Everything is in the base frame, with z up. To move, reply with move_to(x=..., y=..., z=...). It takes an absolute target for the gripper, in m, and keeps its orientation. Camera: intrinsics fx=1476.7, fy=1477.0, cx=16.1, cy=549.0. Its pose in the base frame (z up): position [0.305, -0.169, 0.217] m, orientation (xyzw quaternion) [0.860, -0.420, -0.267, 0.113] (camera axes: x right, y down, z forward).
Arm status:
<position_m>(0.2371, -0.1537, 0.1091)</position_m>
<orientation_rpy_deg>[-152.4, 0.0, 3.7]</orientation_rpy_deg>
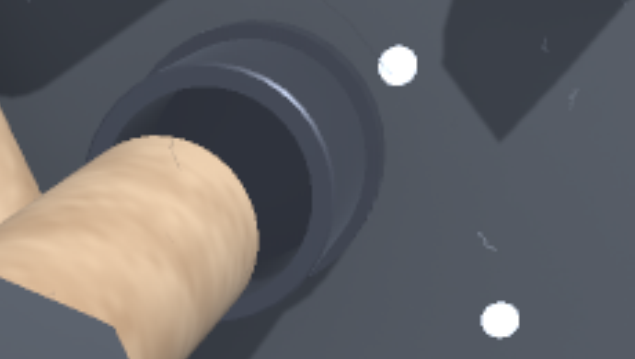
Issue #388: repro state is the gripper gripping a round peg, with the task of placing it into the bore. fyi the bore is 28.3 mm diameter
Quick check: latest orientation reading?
[-152.4, 0.0, 3.7]
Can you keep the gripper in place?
move_to(x=0.2371, y=-0.1537, z=0.1091)
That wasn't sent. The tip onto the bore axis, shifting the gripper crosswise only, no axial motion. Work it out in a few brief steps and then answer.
Now at (0.2371, -0.1537, 0.1091)
Move by (0.0003, 0.0000, 0.0000)
x: 0.2371 + 0.0003 = 0.2374
y: -0.1537 + 0.0000 = -0.1537
z: 0.1091 + 0.0000 = 0.1091
Answer: move_to(x=0.2374, y=-0.1537, z=0.1091)
